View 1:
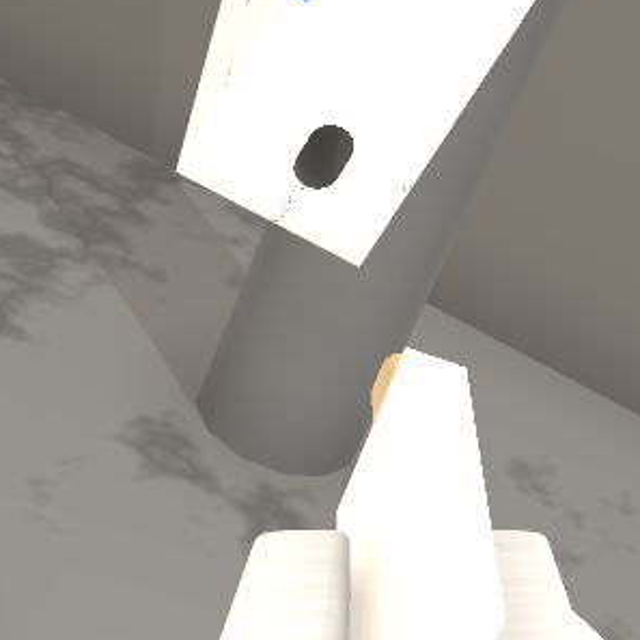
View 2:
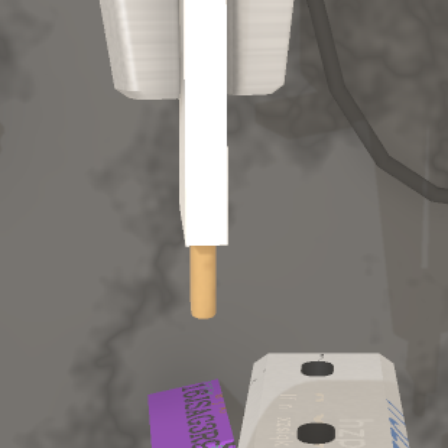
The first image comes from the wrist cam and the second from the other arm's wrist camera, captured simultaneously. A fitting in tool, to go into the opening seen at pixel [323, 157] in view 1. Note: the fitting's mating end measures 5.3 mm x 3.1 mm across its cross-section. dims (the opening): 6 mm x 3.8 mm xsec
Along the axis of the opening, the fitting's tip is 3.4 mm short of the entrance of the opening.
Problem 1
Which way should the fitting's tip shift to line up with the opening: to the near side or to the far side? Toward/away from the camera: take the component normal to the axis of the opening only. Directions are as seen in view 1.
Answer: near side
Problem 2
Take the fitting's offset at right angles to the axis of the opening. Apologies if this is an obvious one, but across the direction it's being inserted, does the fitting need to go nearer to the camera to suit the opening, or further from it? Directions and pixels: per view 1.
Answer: nearer
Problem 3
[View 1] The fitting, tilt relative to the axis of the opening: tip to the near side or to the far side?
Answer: far side
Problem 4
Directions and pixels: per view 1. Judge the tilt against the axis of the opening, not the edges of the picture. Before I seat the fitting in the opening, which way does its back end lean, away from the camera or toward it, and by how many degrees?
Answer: Toward the camera, by 7.9 degrees.
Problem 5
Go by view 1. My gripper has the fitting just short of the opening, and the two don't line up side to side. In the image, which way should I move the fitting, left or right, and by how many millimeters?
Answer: Left, 6.6 mm
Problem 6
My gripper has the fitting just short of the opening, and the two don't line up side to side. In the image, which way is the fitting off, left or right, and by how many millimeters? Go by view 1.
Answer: Right, 6.6 mm
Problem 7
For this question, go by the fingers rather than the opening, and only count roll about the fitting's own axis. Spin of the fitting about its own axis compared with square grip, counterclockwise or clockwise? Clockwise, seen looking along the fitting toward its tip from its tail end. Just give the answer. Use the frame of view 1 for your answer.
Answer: clockwise
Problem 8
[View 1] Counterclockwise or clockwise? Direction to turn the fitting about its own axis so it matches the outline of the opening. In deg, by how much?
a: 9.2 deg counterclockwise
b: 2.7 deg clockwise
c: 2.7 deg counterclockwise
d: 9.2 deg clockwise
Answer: d
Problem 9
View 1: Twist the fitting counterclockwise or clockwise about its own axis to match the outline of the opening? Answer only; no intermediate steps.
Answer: clockwise
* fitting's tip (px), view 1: (394, 380)
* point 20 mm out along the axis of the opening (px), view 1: (312, 275)
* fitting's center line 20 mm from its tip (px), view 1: (405, 492)
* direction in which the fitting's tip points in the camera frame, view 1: [-0.06, -0.32, 0.95]
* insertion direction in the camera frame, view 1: [-0.02, -0.44, 0.90]
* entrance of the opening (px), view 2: (317, 368)
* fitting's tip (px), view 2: (203, 310)
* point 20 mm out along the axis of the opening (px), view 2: (317, 198)
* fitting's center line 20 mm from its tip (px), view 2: (202, 157)
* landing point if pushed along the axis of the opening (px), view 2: (203, 336)
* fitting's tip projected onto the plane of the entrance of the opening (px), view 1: (394, 359)
